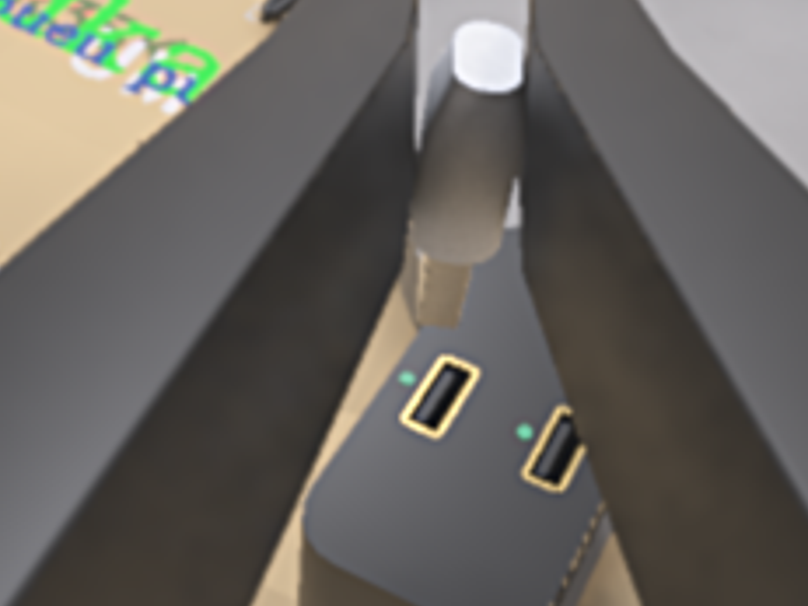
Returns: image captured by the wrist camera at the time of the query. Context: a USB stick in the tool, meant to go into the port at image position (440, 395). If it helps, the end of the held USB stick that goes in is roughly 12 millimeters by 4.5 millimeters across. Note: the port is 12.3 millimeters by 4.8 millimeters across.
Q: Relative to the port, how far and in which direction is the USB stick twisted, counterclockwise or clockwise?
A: It's twisted 24° counterclockwise.
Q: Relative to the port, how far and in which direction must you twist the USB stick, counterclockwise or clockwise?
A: Twist it 24° clockwise.
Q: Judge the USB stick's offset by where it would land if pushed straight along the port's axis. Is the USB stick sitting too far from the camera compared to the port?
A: No
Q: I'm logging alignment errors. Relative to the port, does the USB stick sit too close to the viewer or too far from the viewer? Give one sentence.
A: It sits too close to the viewer.
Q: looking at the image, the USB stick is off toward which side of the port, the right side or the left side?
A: the left side
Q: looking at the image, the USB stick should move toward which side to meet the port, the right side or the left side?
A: the right side
